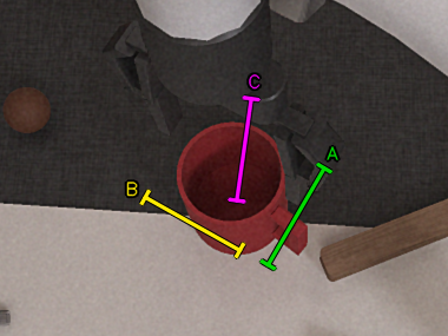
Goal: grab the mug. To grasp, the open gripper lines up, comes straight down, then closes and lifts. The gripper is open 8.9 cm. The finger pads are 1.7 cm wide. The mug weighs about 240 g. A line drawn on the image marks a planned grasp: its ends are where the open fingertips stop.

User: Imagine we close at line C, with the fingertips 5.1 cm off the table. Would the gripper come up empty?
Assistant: No.
